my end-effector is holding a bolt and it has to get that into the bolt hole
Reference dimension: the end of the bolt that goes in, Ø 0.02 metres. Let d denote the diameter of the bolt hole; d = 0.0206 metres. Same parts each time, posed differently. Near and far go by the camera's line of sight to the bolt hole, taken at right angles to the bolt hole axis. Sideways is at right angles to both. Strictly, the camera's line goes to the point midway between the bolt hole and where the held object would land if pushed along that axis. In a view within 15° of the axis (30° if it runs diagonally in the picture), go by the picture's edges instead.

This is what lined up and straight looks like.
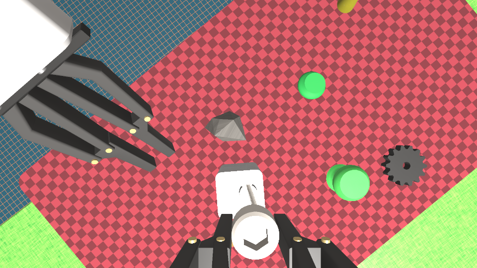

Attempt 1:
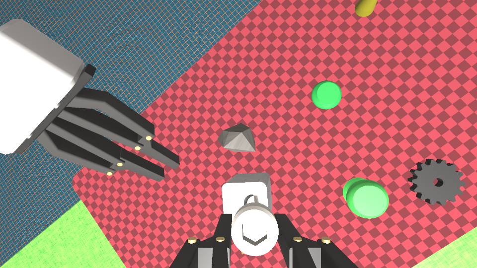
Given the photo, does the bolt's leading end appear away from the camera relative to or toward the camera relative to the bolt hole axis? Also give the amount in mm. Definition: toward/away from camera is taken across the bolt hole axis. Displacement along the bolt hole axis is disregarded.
Toward, 5 mm
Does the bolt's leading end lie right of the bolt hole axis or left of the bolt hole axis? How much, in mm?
Right, 4 mm
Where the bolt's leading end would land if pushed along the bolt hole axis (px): (257, 200)

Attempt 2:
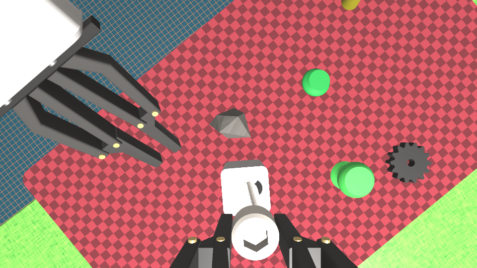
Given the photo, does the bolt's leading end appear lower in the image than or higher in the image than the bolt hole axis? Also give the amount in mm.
Lower, 1 mm
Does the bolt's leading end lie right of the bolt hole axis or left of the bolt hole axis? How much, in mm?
Left, 6 mm
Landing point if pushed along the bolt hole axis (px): (248, 189)

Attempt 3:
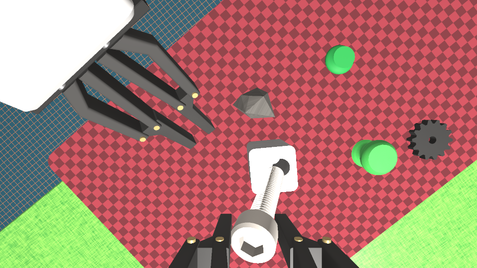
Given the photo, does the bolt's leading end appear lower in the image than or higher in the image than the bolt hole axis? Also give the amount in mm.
Lower, 4 mm
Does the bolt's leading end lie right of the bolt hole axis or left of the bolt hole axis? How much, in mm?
Left, 10 mm
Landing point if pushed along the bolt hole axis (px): (272, 170)

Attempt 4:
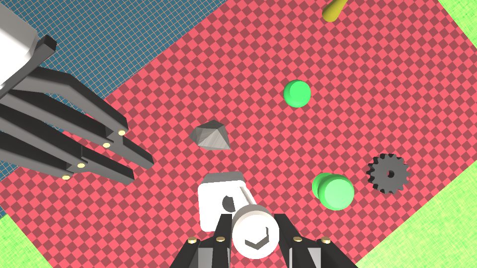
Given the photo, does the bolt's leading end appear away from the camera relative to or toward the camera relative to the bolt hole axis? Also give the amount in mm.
Toward, 9 mm
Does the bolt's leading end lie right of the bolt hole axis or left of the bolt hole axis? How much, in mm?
Right, 12 mm
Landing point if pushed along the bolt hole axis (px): (241, 194)

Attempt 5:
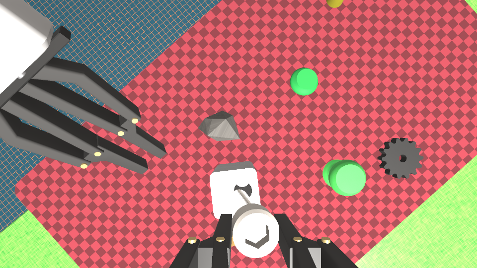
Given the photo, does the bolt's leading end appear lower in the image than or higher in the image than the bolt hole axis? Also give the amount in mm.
Lower, 7 mm
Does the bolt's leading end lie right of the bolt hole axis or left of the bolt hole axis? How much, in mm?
Left, 5 mm
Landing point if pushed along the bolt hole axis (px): (238, 197)

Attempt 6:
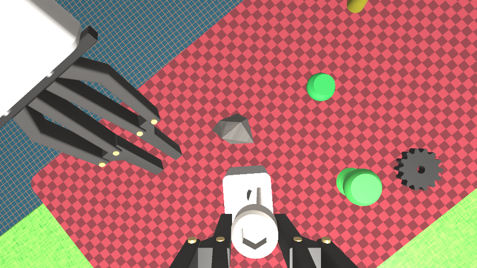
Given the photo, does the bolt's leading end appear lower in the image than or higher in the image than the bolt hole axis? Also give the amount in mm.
0 mm
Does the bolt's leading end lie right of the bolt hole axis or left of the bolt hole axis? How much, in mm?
Right, 4 mm
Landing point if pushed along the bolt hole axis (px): (259, 195)

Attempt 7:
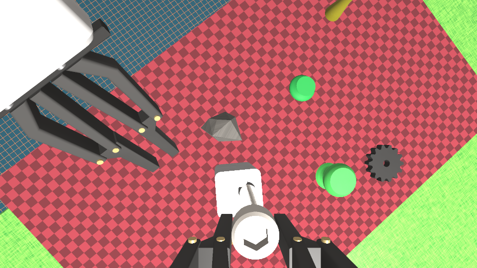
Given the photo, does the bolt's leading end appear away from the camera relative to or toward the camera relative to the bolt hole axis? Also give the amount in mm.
0 mm
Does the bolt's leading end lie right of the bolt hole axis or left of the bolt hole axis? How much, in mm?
0 mm
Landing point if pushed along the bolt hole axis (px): (246, 190)
